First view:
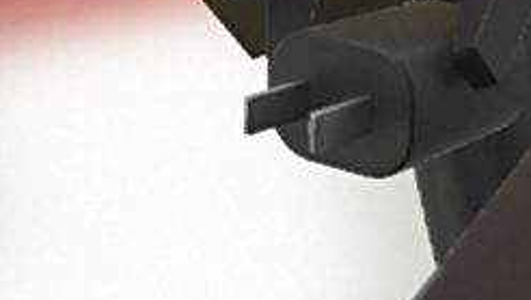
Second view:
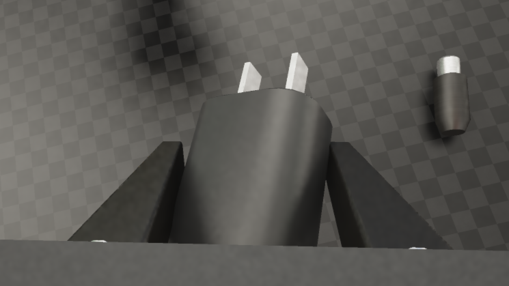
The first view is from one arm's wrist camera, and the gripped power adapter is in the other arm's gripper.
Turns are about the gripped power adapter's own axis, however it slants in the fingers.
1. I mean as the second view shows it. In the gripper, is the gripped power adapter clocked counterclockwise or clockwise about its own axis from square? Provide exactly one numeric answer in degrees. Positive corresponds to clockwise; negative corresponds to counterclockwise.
-28
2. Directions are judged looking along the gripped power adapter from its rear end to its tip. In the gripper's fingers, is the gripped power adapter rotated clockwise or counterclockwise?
Counterclockwise
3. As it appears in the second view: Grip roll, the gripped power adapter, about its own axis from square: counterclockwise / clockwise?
Counterclockwise
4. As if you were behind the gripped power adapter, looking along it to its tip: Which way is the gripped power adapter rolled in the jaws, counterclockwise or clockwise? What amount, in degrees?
Counterclockwise, 28 degrees
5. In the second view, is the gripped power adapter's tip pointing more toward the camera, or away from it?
Away
